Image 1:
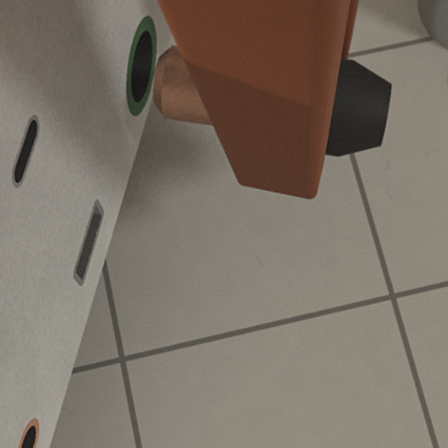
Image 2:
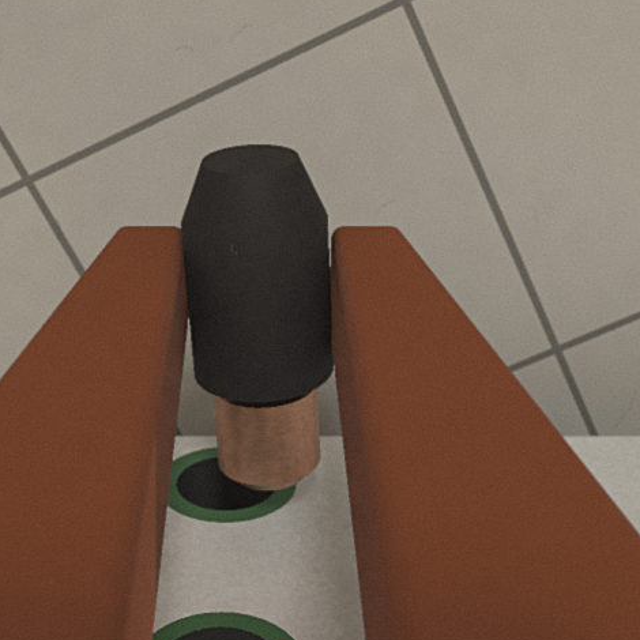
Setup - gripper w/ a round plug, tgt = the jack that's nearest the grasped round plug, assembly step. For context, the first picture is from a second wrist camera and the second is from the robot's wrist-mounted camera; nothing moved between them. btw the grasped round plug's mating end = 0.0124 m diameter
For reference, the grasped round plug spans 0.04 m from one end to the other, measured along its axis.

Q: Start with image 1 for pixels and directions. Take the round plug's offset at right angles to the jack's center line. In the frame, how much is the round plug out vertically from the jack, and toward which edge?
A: 1.8 mm, toward the bottom edge
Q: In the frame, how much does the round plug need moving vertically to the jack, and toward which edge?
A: 1.8 mm, toward the top edge
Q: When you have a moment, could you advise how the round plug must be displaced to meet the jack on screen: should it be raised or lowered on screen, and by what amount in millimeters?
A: Raised, 1.8 mm
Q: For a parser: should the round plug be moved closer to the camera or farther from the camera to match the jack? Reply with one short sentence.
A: It should be moved farther from the camera.
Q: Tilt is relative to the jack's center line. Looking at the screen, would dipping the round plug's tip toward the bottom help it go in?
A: No
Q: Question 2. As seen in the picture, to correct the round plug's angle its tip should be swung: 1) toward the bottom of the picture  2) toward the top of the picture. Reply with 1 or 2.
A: 2
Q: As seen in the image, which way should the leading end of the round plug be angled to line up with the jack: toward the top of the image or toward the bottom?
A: top
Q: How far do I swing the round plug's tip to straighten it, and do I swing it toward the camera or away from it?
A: 2°, away from the camera
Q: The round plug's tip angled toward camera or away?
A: toward
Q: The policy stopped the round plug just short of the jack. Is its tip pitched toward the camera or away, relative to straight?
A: Its tip is pitched toward the camera.
